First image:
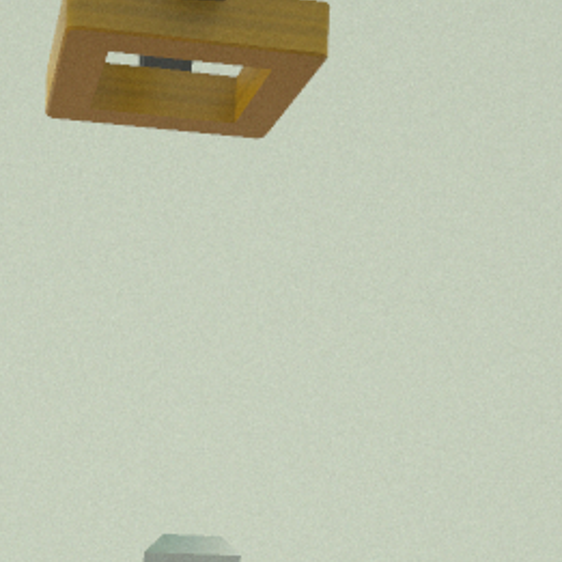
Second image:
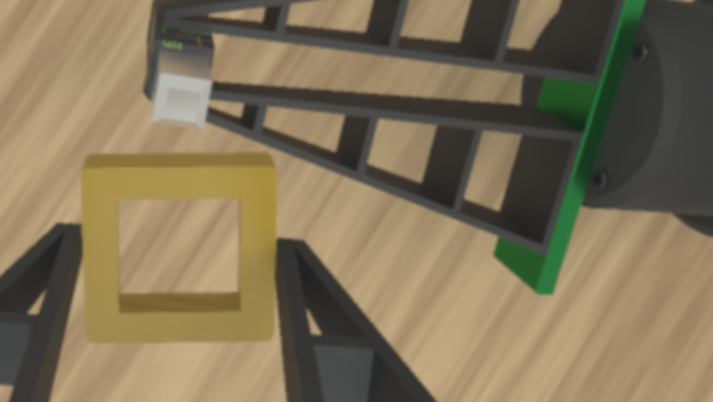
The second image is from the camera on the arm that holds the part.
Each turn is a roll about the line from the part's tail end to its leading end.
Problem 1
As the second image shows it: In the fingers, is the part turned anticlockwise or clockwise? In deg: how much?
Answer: 3.6° anticlockwise
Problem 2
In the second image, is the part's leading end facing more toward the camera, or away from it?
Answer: Away
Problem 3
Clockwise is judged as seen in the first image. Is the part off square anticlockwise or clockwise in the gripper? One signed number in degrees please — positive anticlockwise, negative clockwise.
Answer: -3.6
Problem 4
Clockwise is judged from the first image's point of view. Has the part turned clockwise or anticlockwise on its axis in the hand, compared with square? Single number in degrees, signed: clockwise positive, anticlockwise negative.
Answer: 3.6
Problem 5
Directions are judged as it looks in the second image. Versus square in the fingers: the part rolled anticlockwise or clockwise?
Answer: Anticlockwise
